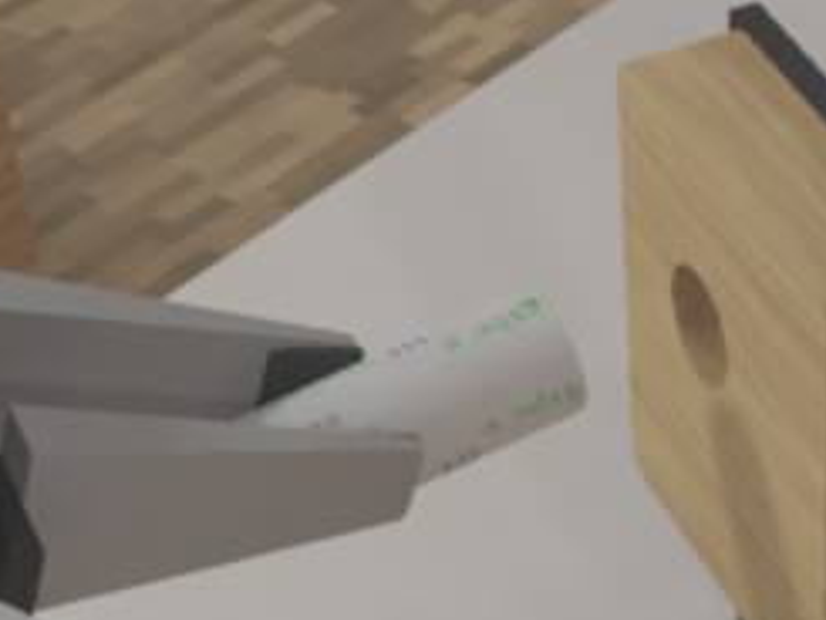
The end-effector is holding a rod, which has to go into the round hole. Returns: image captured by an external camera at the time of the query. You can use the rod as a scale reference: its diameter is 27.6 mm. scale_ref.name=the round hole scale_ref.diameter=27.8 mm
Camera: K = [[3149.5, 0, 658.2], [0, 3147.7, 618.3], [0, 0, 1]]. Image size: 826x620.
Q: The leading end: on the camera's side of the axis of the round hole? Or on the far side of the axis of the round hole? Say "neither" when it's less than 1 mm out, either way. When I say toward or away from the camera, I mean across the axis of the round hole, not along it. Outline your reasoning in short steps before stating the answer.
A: Leading end at (554, 349), round hole at (699, 327)
Gap along the axis ≈ 32.9 mm
Pushed straight in, it lands at (699, 305)
Its miss has a component of 7.0 px towards the camera
Scale that way ≈ 1.57 px/mm
Offset = 7.0 / 1.57 = 4.5 mm
Final answer: camera's side

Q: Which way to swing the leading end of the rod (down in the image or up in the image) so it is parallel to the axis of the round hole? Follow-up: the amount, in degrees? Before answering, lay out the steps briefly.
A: Leading end at (554, 349)
30 mm back along its center line: (424, 409)
If it were straight, that would be at (418, 391)
The difference has a component of 18.6 px down in the image
At about 4.97 px/mm, that's 18.6 / 4.97 = 3.7 mm
Its tail end leans asin(3.7 / 30) = 7° that way, so its leading end points up in the image
Final answer: 7 degrees down

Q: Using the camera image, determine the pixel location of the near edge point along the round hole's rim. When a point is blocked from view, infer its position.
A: (720, 321)

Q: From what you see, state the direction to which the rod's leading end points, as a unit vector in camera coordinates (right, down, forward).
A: [0.87, -0.42, 0.27]

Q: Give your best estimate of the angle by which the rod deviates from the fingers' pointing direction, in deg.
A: 25
